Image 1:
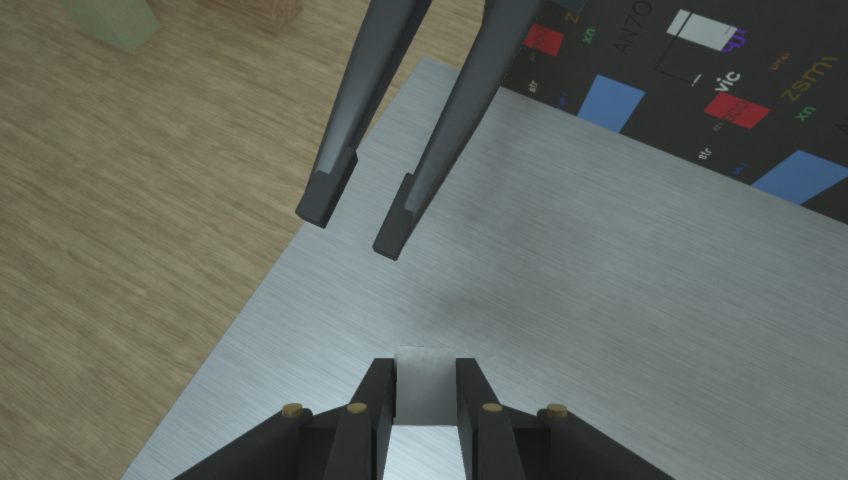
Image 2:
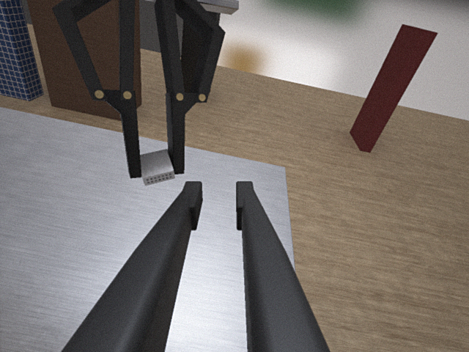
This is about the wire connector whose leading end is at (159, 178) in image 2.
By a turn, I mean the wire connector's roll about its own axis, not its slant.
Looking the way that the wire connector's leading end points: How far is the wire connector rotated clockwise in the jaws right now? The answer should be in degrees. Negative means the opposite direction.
+12
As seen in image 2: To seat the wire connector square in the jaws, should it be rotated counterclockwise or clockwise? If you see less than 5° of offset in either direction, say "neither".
clockwise
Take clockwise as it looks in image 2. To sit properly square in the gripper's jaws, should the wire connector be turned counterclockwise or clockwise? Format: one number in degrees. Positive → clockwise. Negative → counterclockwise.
+12
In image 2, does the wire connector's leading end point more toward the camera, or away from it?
toward
